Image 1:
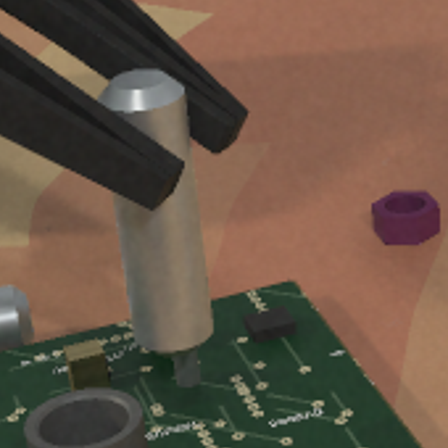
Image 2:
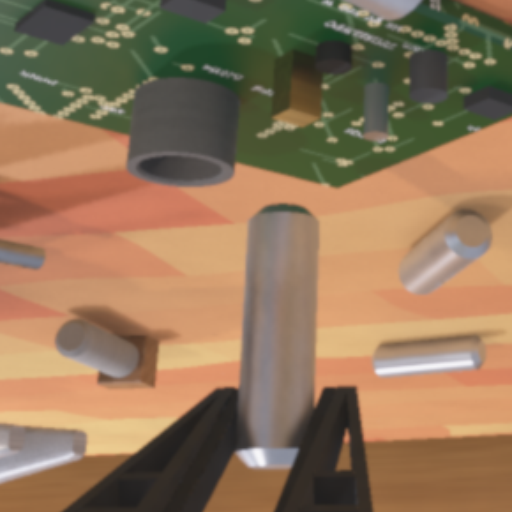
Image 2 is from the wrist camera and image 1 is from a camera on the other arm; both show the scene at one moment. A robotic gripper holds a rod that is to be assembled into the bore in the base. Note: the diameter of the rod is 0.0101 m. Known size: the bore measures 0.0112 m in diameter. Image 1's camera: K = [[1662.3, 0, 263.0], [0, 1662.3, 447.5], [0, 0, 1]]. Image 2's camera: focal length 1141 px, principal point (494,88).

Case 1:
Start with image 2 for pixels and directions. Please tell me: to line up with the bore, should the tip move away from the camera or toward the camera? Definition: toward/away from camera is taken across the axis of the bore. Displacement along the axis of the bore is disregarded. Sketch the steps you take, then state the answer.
Image 2: tip at (284,210), bore at (180,170)
Image 1: tip at (175,343), bore at (83,419)
Let g be the gap along the axis, d the offset away from image 2's camera, and s the offset to the right in image 2
s ≈ 14.7 mm
In image 2 it looks 4.6 mm out along the axis: 0.94 g + 0.33 d - 0.02 s = 4.6
In image 1 it looks 7.2 mm out along the axis: 0.86 g - 0.41 d + 0.31 s = 7.2
Solving: g = 4.3 mm, d = 2.6 mm
Final answer: toward

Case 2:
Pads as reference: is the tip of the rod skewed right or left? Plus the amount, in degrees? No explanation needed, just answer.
1° left
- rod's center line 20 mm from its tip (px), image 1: (155,198)
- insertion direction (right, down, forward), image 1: [0.11, 0.83, 0.55]
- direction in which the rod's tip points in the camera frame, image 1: [0.09, 0.83, 0.54]
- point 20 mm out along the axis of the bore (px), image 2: (167,313)
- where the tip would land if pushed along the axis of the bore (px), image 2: (286,181)
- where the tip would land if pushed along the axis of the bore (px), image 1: (179,372)
